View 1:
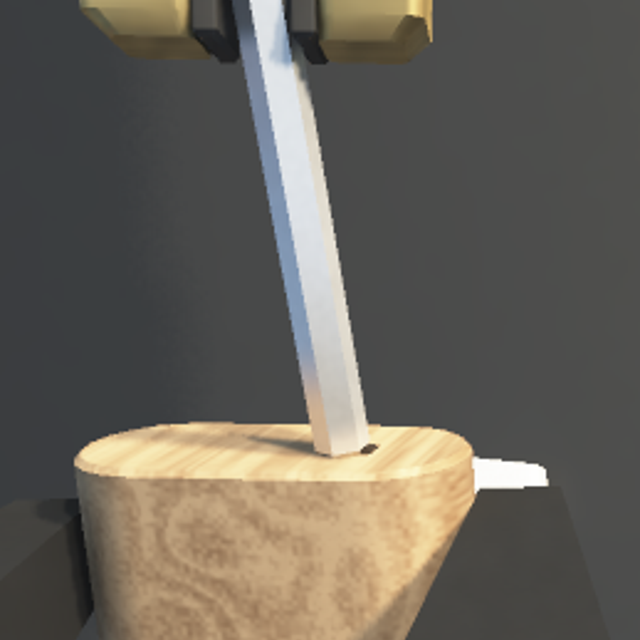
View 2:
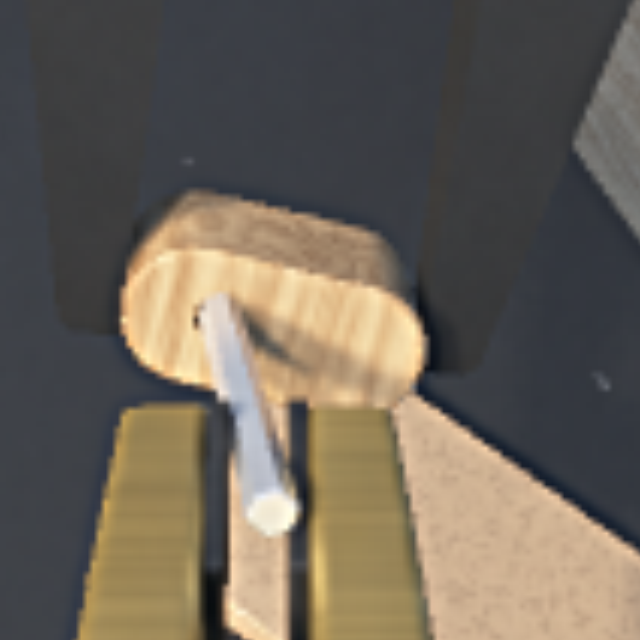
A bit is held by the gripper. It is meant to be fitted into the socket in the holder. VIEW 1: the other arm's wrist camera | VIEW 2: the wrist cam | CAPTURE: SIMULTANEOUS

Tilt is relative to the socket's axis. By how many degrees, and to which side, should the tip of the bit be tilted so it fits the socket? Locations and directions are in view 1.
5° to the left
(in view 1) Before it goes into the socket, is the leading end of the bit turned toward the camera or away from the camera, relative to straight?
away
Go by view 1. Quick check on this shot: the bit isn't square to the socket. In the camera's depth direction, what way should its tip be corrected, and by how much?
Toward the camera, 3°
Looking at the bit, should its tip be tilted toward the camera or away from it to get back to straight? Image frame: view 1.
toward
